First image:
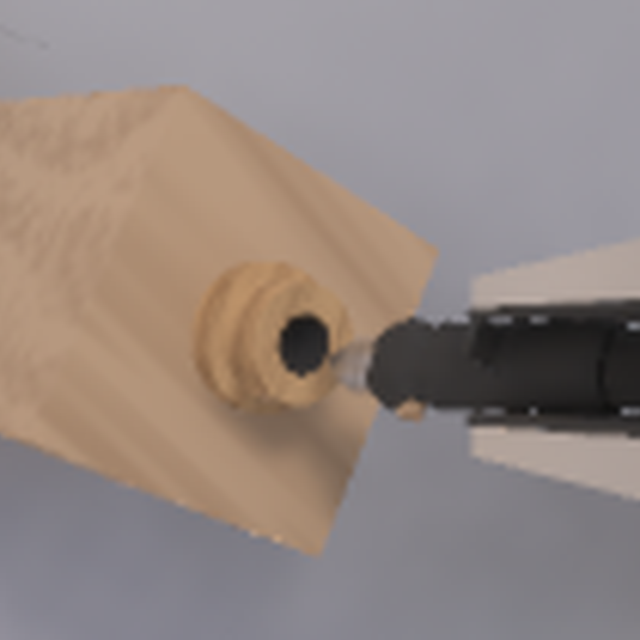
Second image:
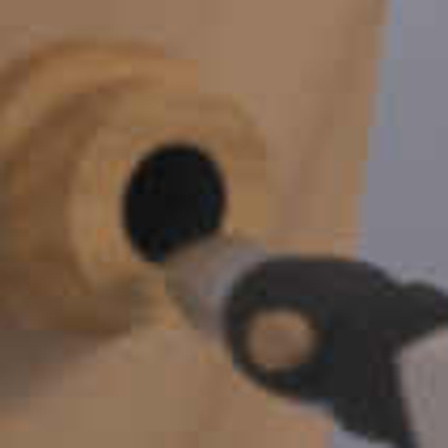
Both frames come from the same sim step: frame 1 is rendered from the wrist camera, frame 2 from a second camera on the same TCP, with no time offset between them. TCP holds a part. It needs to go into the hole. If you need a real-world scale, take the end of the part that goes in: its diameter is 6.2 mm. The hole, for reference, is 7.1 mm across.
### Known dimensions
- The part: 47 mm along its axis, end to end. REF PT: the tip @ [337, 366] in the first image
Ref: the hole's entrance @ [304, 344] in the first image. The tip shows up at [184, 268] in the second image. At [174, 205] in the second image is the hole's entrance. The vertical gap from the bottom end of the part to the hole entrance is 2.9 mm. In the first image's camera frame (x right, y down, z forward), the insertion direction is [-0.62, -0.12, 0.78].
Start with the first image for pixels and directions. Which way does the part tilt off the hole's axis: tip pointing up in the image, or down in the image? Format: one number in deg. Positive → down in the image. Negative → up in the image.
8

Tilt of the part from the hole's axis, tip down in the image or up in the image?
Down

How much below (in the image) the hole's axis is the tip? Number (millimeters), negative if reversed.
1.7

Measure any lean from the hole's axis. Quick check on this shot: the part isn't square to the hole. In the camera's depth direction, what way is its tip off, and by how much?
Toward the camera, 12°

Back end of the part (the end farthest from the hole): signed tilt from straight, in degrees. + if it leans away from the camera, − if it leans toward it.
12°

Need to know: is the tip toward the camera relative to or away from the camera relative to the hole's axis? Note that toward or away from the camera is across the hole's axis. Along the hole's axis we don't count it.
Away

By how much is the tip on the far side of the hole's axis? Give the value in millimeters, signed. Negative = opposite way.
2.9
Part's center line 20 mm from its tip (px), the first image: [484, 367]
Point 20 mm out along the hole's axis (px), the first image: [419, 364]
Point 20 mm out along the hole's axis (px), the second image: [414, 256]
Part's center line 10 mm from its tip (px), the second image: [319, 328]
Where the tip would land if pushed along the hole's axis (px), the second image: [153, 261]
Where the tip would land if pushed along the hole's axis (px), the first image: [322, 363]

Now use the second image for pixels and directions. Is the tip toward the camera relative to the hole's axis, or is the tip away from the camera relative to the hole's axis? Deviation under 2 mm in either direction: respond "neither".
neither
